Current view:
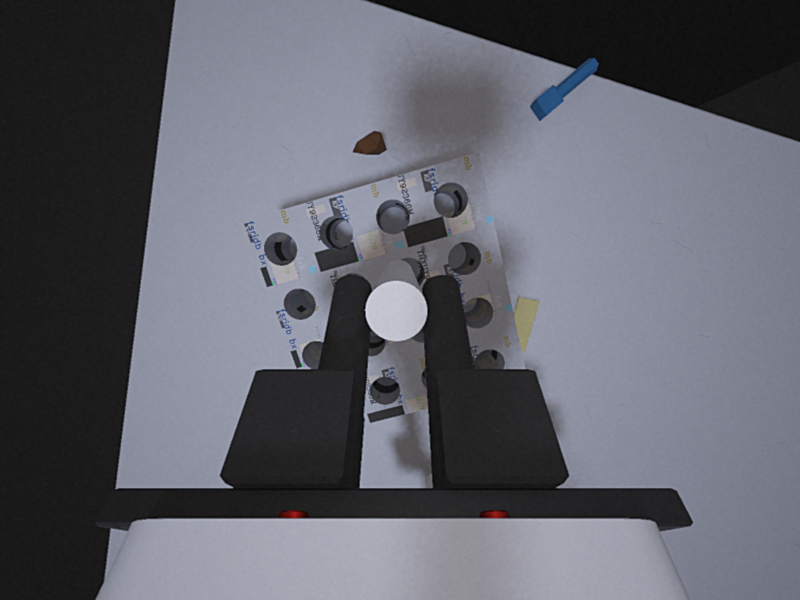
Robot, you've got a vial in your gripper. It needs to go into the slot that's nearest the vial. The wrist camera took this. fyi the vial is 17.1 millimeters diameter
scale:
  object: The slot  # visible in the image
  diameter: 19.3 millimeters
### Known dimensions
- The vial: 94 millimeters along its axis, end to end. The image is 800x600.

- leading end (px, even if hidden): [398, 274]
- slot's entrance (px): [408, 274]
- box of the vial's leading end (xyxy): [385, 261, 411, 287]
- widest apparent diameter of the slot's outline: 33 px
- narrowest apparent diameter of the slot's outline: 32 px
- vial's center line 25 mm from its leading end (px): [397, 280]
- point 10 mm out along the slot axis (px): [409, 276]
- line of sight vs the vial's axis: 6.3°
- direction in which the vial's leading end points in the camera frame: [0.00, -0.19, 0.98]
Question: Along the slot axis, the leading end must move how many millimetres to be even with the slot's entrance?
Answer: Unclear from nearly end-on: probably 0 to 11 mm. A side view would settle it.
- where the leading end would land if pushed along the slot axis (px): [398, 274]
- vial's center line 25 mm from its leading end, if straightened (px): [397, 280]
